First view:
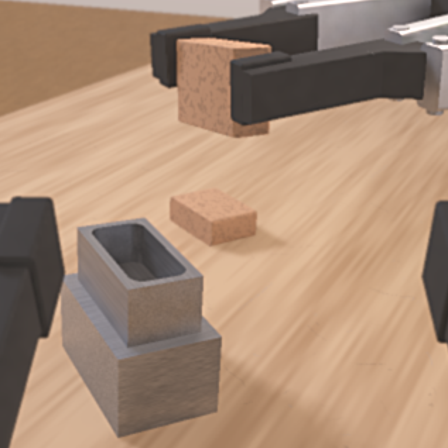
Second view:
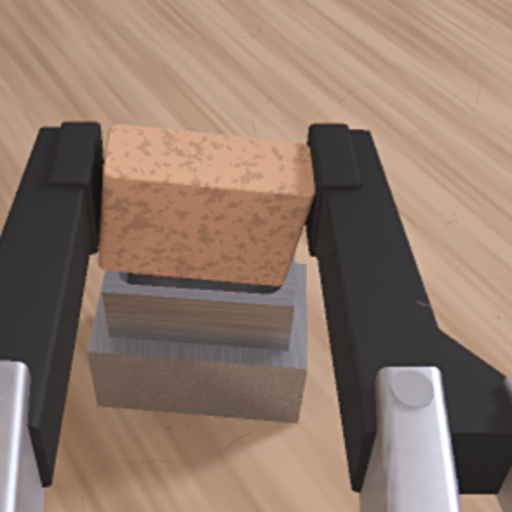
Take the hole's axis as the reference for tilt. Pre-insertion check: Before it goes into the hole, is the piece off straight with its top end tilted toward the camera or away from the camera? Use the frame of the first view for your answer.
Its top end is tilted 7° away from the camera.
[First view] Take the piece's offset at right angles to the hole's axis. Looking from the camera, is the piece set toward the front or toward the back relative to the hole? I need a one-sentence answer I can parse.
It is set toward the back.
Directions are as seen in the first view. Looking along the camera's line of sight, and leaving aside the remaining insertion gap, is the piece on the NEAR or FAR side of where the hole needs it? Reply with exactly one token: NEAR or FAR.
FAR
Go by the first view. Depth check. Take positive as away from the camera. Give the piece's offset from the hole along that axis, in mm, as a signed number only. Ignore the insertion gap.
+11.0
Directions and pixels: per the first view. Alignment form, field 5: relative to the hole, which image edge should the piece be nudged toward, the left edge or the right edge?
Left edge
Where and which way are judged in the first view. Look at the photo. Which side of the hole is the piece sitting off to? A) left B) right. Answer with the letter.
B
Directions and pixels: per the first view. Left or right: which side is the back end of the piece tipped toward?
Left
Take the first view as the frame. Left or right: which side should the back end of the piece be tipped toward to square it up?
Right
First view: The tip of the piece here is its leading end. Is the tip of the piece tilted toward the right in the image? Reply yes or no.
yes
